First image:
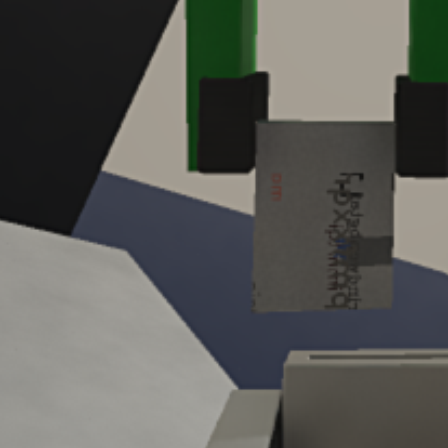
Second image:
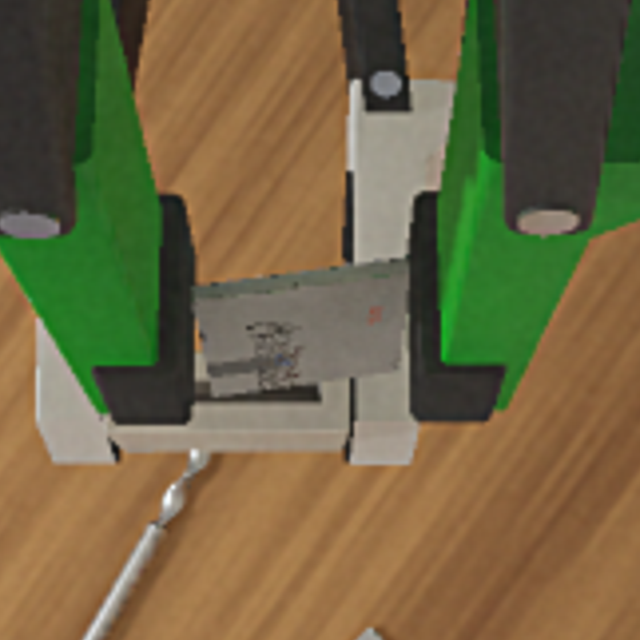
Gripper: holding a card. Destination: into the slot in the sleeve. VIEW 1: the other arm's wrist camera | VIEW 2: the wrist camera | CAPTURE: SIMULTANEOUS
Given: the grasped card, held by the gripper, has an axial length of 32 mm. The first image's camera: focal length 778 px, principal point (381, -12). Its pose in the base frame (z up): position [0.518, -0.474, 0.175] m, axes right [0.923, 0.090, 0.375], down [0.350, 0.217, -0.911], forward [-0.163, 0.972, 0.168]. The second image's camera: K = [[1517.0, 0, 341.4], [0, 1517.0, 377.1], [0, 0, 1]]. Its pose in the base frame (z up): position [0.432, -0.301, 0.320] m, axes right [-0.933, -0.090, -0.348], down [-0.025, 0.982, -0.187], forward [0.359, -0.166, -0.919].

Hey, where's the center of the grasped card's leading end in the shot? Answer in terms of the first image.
(322, 308)
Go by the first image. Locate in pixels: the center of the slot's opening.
(382, 356)
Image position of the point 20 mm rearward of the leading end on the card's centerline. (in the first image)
(325, 191)
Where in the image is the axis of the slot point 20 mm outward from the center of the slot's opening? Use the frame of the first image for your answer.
(381, 234)
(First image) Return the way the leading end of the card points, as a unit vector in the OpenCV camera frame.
[-0.02, 1.00, -0.05]
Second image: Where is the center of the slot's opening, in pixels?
(227, 391)
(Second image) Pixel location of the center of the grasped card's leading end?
(305, 377)
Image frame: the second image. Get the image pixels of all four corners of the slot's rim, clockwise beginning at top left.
(132, 380), (321, 379), (321, 403), (132, 403)
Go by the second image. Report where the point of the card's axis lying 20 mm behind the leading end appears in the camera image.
(302, 320)
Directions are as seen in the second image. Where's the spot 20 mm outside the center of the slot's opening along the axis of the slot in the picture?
(220, 366)
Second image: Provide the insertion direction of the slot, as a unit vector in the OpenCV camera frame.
[-0.03, 0.16, 0.99]
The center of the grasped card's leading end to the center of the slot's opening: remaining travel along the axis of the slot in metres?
0.008 m
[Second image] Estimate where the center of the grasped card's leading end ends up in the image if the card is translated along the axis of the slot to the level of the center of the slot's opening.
(304, 386)
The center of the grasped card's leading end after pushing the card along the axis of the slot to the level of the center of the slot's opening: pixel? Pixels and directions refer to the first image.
(321, 358)
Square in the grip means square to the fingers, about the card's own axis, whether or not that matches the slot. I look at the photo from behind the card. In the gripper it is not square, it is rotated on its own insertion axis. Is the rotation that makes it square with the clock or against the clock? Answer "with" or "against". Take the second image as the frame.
with
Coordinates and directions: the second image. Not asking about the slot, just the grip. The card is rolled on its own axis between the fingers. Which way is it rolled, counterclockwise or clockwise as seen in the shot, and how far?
Counterclockwise, 8°
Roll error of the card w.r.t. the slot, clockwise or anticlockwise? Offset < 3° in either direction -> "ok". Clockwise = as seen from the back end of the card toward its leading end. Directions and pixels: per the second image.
Anticlockwise
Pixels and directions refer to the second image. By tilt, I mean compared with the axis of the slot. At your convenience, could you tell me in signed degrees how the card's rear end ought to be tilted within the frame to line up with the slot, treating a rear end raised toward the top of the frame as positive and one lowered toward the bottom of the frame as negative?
-10°
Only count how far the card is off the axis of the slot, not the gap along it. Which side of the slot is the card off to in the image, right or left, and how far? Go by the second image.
Right, 10 mm
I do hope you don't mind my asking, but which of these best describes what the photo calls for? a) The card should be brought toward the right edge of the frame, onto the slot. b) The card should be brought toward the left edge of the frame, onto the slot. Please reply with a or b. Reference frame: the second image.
b
